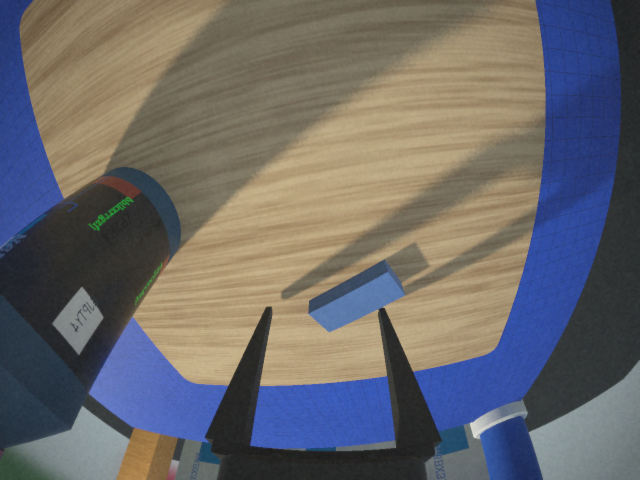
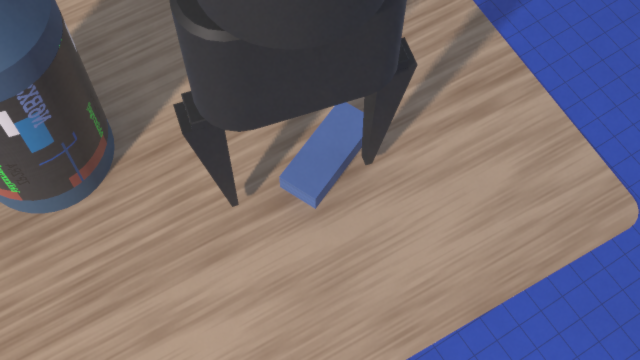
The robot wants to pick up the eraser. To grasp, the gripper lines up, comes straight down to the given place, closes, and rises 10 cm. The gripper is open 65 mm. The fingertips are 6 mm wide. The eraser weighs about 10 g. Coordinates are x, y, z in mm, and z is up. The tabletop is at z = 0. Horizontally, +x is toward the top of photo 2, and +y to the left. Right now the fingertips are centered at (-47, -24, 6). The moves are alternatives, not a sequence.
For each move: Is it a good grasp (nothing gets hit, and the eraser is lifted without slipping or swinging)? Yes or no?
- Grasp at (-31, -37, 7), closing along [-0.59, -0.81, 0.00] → Yes
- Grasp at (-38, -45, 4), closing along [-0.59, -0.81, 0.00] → Yes
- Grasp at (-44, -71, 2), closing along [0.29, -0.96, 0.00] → No
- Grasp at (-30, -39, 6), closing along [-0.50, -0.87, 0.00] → Yes
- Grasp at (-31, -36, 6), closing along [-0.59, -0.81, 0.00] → Yes
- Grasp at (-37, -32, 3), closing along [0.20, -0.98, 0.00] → Yes
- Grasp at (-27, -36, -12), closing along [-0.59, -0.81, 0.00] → No
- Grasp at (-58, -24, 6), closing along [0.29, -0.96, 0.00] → No
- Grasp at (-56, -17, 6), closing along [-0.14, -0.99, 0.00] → No
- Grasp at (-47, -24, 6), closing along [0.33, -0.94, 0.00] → No
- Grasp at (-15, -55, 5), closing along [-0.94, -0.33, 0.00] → No
